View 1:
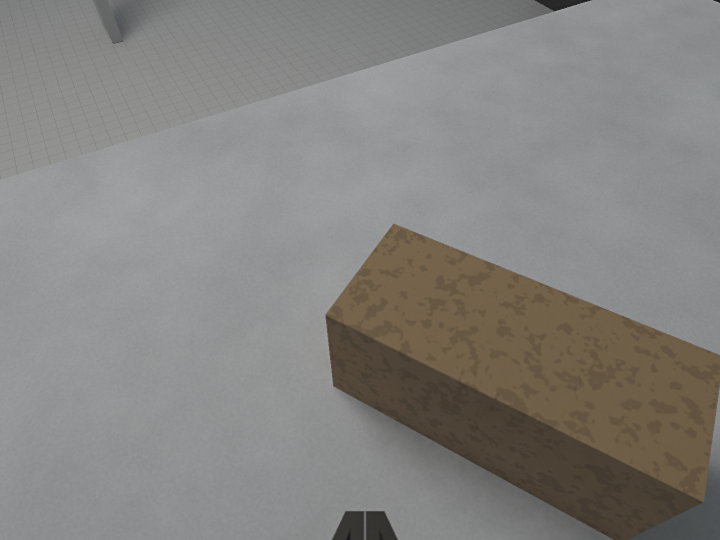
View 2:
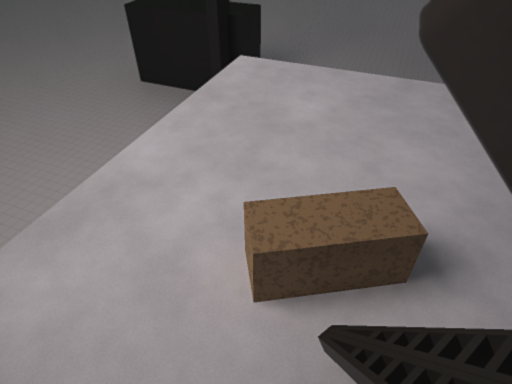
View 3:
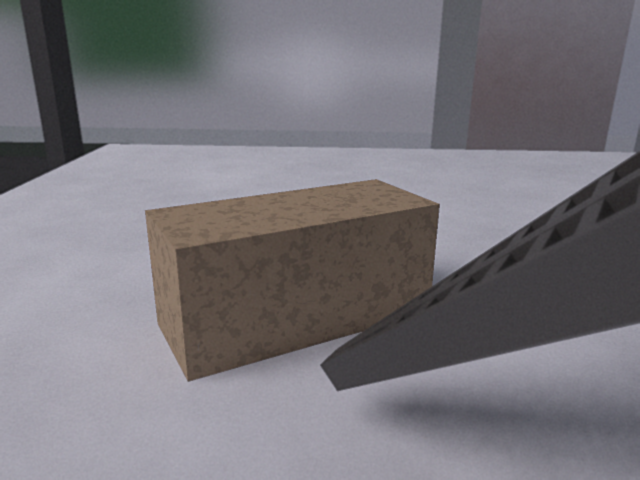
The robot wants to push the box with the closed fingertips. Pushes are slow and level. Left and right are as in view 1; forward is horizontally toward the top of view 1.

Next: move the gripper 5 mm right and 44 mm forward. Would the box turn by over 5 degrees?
Yes.

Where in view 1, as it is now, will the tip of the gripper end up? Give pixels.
(383, 349)

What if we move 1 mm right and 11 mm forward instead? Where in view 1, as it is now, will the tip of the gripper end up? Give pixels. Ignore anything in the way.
(366, 473)

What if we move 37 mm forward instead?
(364, 373)
